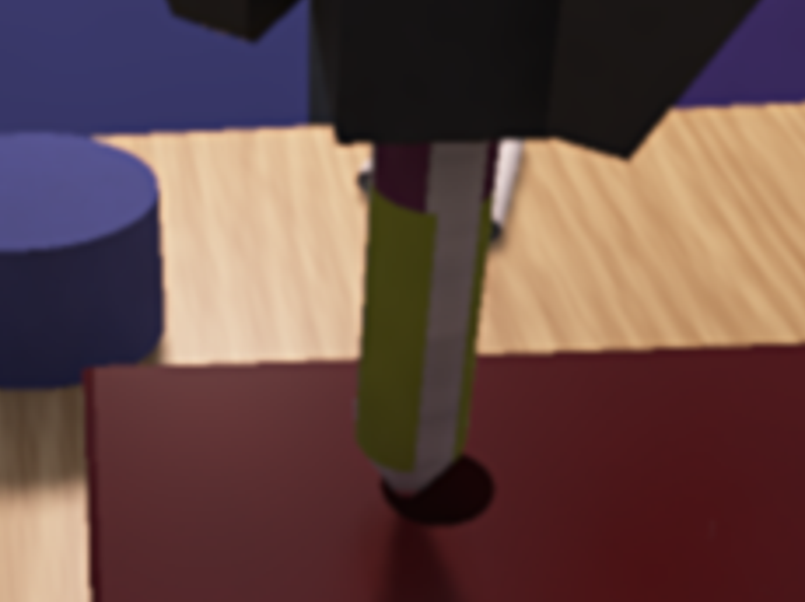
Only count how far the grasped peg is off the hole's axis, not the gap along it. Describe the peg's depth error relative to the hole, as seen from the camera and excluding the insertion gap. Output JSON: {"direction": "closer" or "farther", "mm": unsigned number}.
{"direction": "closer", "mm": 1.5}

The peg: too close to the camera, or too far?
Too close

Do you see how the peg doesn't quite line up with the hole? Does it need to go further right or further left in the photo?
It needs to go further right.

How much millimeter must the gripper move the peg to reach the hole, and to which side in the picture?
3.1 mm to the right

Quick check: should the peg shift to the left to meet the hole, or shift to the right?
It should shift to the right.
